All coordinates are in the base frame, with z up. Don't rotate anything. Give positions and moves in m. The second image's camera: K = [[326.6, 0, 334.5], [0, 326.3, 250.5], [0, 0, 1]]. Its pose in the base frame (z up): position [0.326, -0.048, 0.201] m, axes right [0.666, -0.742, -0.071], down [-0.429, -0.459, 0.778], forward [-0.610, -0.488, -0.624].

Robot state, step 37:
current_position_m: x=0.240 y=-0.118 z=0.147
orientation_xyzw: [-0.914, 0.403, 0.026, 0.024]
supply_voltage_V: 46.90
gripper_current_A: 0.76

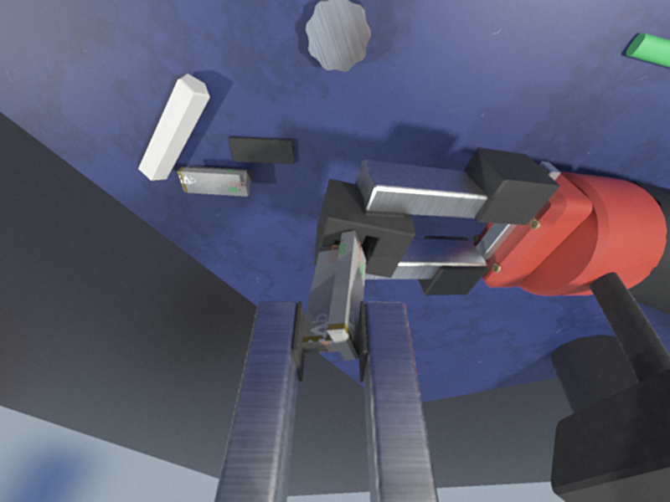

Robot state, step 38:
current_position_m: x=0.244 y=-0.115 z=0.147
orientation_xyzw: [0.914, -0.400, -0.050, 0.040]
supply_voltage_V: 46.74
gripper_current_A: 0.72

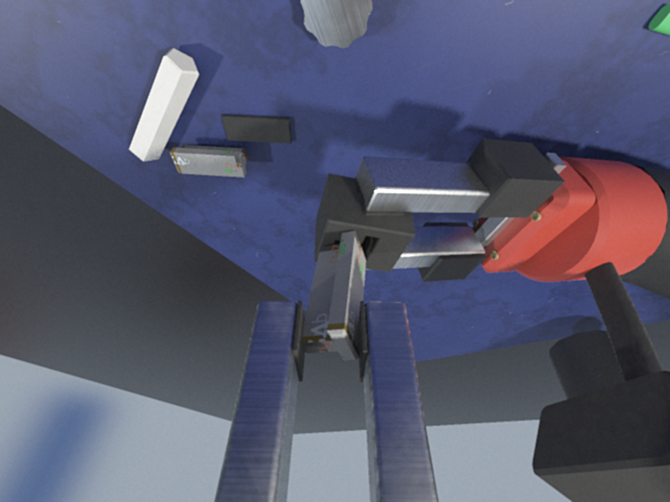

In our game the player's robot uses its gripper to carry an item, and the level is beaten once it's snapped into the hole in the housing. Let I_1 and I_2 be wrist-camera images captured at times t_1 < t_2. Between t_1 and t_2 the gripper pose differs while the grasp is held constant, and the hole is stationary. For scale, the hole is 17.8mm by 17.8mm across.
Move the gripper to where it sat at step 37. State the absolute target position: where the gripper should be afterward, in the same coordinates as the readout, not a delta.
x=0.240 y=-0.118 z=0.147
